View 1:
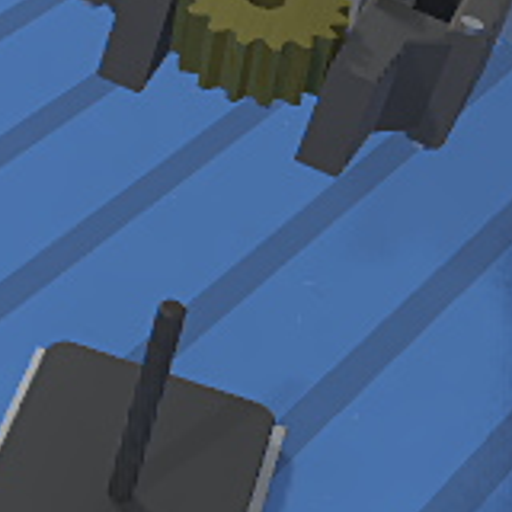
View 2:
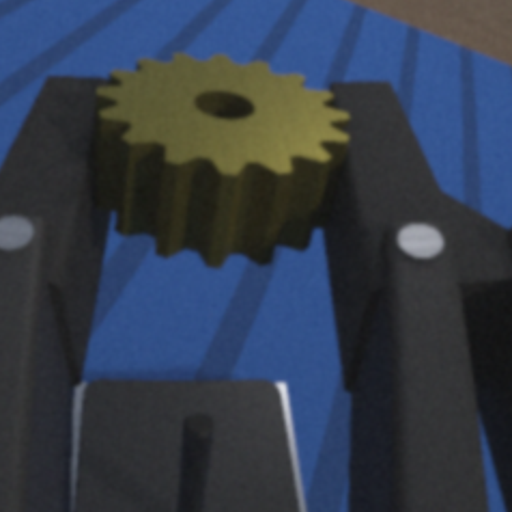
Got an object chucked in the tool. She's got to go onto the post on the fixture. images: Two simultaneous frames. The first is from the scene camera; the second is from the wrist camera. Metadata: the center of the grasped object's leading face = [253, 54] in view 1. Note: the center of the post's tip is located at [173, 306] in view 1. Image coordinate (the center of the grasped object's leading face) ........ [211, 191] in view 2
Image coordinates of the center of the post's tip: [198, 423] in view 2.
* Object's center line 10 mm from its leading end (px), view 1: [262, 9]
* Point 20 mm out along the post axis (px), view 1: [195, 227]
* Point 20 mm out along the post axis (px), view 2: [204, 362]
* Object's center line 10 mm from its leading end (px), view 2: [221, 124]
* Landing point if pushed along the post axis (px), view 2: [191, 430]
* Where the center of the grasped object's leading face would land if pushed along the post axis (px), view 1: [181, 303]
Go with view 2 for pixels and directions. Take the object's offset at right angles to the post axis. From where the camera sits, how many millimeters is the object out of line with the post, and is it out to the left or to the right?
1.2 mm, to the left
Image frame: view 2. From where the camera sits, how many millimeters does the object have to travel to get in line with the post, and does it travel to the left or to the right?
1.2 mm, to the right
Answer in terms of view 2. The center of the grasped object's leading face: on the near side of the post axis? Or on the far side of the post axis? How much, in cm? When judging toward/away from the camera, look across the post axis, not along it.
Near side, 0.19 cm
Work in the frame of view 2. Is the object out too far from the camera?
No
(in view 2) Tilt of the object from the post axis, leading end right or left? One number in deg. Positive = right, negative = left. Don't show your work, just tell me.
-3
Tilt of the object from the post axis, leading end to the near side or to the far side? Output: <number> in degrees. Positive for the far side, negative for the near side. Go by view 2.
-6
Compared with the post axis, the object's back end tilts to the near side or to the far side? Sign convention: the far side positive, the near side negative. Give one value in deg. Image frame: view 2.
6
